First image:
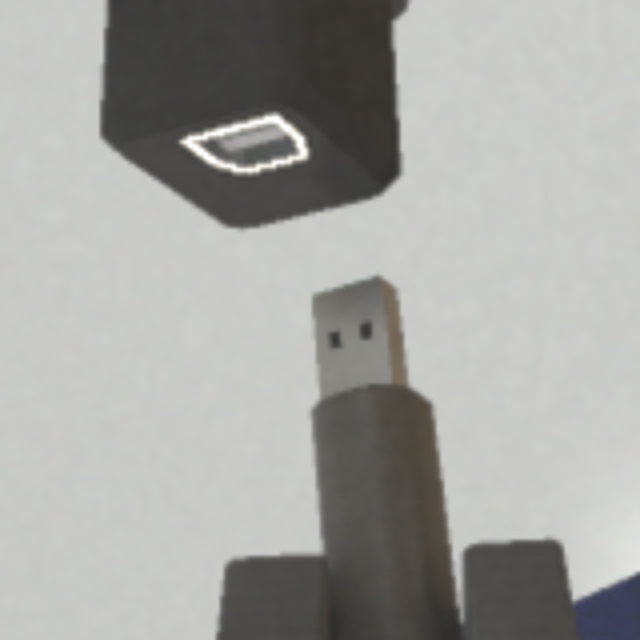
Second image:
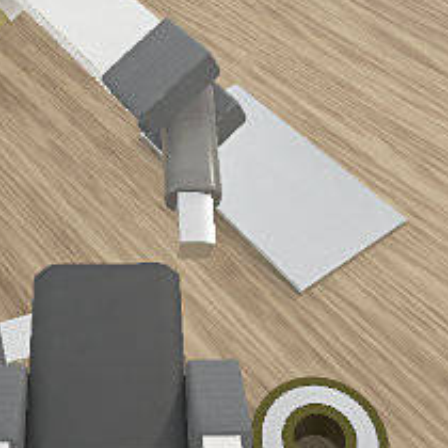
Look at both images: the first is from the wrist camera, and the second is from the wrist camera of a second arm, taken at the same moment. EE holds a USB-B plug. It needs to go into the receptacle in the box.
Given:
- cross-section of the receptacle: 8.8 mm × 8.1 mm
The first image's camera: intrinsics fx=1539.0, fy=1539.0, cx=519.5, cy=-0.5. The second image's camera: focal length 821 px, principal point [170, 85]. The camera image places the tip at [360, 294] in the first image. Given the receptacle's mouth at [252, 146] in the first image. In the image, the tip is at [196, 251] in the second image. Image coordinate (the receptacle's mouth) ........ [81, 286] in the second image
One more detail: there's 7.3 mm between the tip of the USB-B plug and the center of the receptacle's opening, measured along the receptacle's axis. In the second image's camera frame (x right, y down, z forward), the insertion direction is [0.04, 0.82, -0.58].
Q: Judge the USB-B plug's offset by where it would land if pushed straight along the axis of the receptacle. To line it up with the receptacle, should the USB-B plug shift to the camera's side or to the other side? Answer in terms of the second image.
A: the camera's side
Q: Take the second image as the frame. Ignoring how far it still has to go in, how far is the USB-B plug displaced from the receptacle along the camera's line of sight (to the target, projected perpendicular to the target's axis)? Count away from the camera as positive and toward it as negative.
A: +0.9 mm
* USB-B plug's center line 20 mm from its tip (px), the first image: [380, 482]
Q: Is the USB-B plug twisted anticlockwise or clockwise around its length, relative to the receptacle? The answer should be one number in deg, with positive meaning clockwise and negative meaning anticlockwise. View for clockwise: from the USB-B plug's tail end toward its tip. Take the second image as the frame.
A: 0
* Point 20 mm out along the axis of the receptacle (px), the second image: [83, 197]
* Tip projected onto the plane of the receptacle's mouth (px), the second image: [198, 284]
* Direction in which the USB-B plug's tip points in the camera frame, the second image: [0.04, 0.78, -0.63]
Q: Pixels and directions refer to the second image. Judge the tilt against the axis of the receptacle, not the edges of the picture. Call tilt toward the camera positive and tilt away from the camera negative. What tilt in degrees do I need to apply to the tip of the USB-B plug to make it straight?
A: -4°
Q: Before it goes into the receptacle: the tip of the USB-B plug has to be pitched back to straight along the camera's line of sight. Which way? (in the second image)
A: Away from the lens
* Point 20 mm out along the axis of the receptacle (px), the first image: [253, 348]
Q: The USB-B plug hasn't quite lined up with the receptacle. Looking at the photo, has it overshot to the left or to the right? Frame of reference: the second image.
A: It has overshot to the right.
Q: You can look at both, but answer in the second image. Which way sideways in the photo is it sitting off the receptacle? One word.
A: right
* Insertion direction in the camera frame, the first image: [-0.09, -0.85, 0.52]
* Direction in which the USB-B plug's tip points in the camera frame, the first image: [-0.15, -0.83, 0.53]
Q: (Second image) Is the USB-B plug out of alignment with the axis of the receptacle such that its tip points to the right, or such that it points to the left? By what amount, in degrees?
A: 0 deg
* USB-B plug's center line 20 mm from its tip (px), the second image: [191, 169]
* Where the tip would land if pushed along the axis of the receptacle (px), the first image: [357, 230]
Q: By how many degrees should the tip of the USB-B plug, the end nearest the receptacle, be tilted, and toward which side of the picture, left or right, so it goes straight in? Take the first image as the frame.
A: 3° to the right
